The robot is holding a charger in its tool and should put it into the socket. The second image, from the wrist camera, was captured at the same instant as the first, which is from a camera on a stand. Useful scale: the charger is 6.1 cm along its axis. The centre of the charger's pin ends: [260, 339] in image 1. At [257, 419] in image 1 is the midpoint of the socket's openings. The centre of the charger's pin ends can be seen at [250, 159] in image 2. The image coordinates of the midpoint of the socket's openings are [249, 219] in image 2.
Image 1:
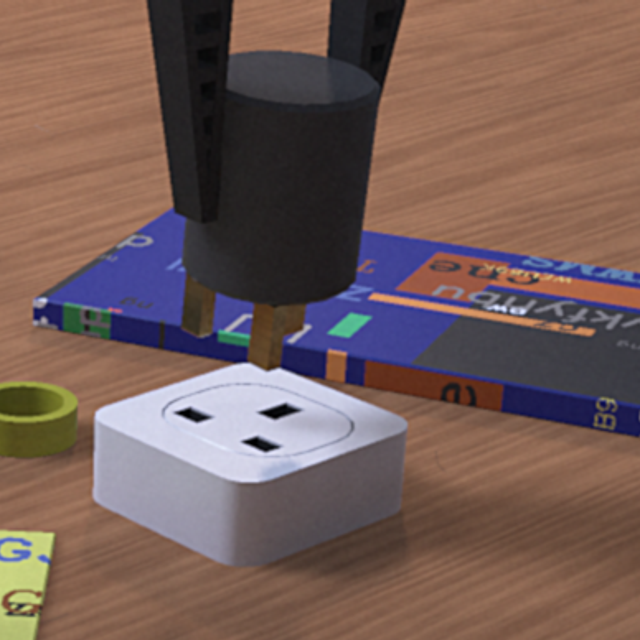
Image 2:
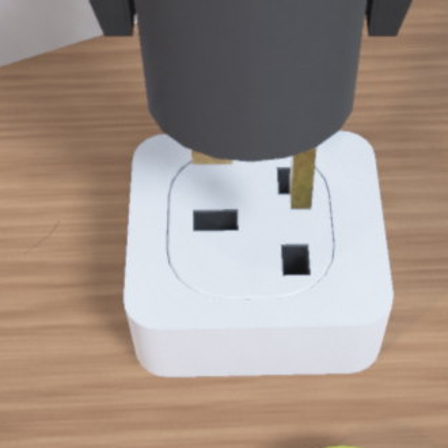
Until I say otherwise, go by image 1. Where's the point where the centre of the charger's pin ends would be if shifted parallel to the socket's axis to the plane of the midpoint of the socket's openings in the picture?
[256, 418]

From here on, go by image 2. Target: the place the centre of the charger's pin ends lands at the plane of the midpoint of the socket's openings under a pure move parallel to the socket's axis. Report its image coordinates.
[250, 220]

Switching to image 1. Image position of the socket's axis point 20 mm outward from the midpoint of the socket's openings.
[262, 337]

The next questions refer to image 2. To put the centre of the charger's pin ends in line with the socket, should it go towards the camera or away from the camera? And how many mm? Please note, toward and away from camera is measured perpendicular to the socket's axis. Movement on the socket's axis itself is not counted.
0 mm

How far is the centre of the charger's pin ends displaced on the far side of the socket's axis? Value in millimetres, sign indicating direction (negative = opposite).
0

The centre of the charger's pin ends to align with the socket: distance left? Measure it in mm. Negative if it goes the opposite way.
0

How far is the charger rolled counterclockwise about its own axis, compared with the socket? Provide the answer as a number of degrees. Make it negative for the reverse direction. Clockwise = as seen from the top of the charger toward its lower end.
-1.4

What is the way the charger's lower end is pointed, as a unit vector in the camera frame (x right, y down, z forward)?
[0.00, 0.57, 0.82]

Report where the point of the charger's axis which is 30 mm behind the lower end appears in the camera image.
[250, 26]

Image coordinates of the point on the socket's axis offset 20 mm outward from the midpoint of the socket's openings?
[249, 155]

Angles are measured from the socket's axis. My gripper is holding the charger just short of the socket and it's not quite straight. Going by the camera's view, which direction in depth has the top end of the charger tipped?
Away from the camera

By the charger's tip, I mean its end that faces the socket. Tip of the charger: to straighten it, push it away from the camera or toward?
Away

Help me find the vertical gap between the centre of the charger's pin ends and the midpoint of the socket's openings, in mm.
19 mm

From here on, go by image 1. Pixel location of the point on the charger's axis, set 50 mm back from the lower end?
[284, 127]

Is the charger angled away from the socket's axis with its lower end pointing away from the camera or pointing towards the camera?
away

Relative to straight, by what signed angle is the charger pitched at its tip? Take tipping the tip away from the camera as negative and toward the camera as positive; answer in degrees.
-2.9°
